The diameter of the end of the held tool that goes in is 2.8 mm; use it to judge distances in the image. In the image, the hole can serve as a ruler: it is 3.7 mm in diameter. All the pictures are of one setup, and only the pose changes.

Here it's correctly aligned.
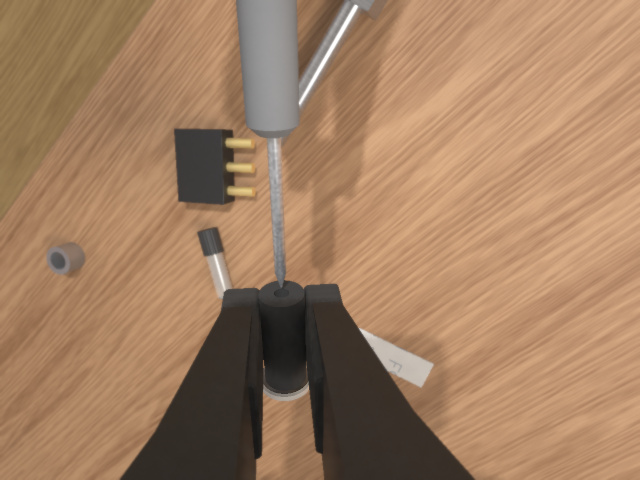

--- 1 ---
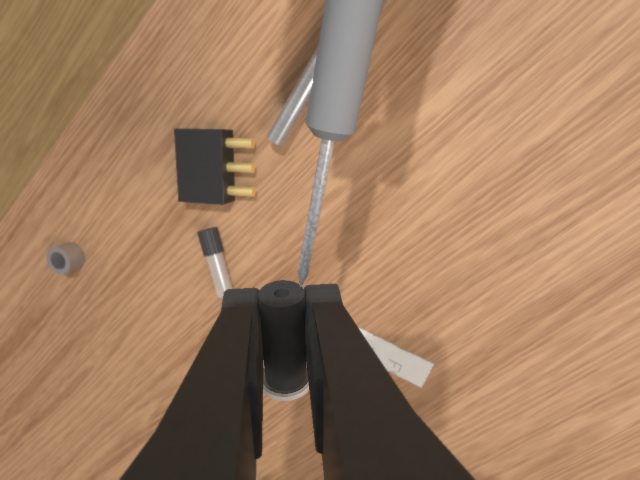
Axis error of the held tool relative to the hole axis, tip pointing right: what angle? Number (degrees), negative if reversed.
-11
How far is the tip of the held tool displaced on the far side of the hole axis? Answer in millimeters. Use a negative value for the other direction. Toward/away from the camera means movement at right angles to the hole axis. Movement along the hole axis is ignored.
2.1
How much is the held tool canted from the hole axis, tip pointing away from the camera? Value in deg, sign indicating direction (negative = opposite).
-4
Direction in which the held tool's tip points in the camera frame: [-0.18, 0.89, 0.41]

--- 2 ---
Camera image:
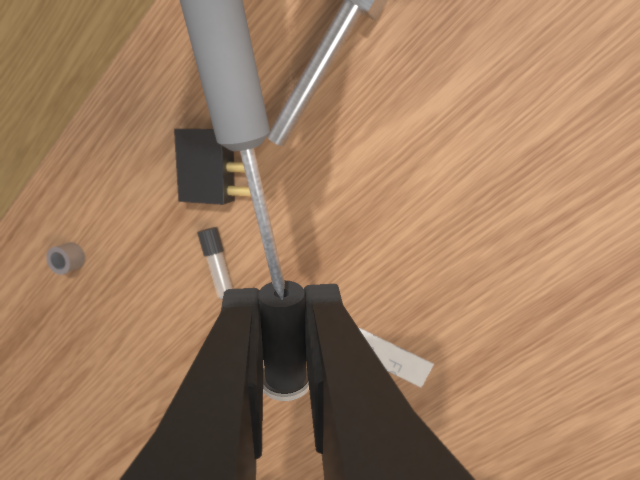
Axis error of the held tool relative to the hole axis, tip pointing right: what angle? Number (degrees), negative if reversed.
9
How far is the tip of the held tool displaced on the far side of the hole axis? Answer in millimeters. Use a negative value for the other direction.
-2.8
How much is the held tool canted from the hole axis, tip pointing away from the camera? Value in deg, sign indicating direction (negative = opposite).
-3
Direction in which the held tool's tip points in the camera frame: [0.16, 0.88, 0.45]

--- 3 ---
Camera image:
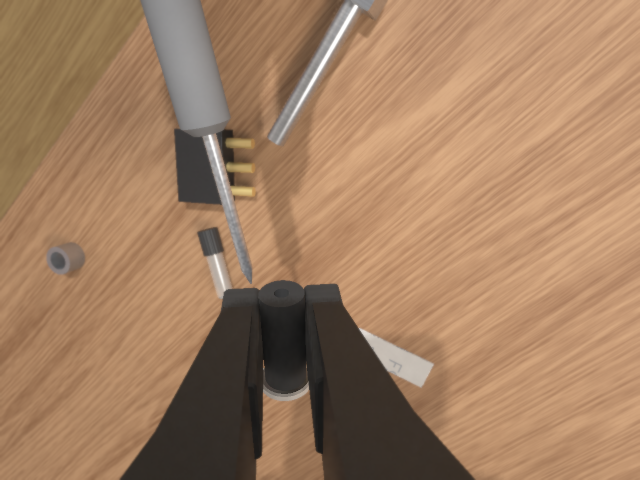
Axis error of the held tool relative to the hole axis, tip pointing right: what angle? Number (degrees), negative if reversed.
9
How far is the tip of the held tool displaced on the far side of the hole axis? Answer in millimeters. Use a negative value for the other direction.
2.7
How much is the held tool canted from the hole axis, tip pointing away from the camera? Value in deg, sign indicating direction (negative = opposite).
-5
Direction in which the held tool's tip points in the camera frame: [0.18, 0.89, 0.42]

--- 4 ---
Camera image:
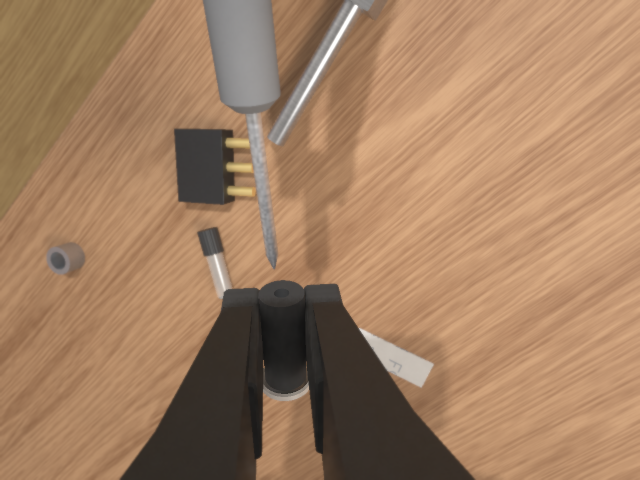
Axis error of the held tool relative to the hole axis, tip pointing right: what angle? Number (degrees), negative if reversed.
3
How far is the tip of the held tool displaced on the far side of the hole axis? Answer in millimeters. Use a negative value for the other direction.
-2.9
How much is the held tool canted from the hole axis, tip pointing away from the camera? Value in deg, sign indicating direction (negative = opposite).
6
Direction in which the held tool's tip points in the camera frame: [0.05, 0.81, 0.58]

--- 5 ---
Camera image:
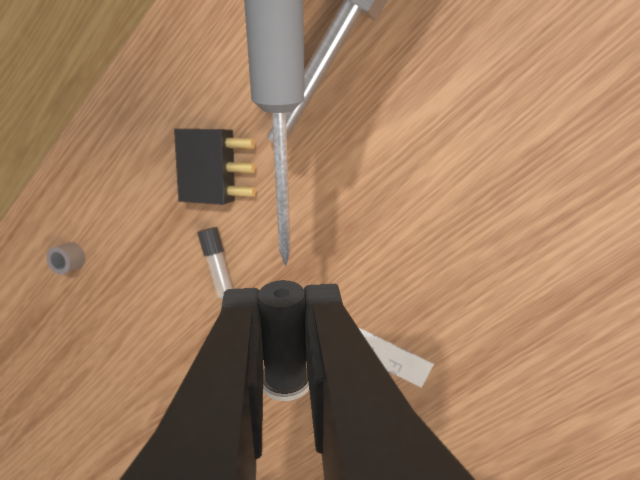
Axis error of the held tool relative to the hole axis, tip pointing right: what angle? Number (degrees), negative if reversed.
0
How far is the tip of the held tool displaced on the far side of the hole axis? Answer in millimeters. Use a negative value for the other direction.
2.9
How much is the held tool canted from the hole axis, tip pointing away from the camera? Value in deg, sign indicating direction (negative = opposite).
0
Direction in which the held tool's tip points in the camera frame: [0.00, 0.87, 0.49]

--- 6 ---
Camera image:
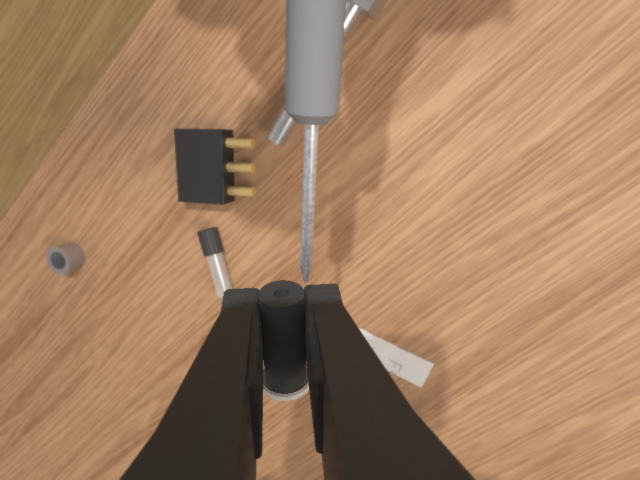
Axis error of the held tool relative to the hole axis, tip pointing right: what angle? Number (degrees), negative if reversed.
-3
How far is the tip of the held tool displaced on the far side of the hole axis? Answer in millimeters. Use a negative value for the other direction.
-2.4
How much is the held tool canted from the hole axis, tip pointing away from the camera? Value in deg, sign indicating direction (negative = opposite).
-3
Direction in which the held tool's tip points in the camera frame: [-0.05, 0.90, 0.44]

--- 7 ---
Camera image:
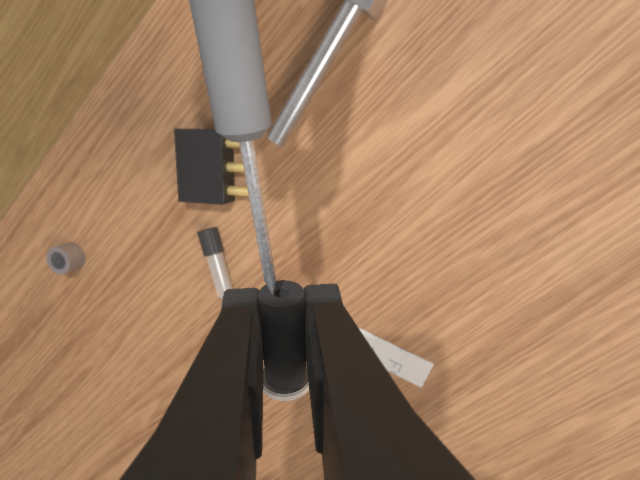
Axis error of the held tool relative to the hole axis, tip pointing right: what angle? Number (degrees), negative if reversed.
5
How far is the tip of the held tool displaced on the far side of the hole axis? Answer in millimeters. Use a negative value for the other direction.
-3.6
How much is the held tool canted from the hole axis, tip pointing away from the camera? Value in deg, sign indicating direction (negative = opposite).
0
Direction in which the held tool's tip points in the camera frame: [0.09, 0.87, 0.49]
